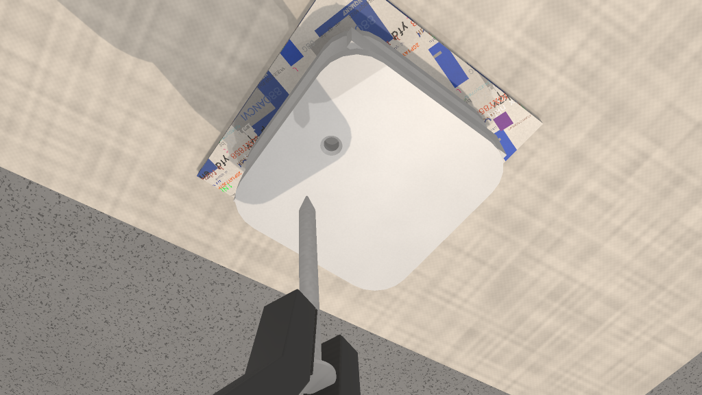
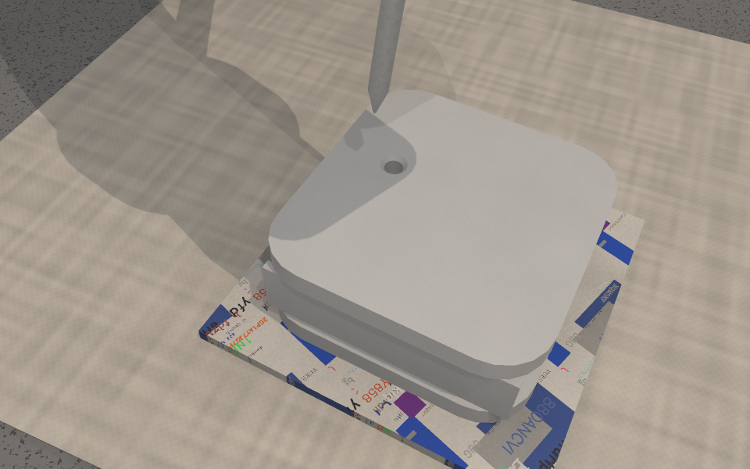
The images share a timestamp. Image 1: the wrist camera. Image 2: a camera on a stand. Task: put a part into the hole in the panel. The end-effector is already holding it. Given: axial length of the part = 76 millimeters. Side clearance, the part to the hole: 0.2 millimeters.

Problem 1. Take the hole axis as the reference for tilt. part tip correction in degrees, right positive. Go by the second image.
5

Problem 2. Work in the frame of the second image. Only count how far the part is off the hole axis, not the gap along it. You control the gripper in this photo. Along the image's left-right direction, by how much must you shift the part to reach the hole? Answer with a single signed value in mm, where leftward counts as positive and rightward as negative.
-6.6 mm

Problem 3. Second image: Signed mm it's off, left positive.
6.6 mm

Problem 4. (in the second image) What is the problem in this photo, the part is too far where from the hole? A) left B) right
A

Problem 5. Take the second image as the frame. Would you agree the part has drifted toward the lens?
Yes

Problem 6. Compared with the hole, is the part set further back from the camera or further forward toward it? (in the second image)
Further forward

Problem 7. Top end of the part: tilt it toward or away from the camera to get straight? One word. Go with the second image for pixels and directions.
away

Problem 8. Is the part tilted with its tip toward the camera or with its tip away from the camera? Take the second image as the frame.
It's tilted 4° with its tip away from the camera.
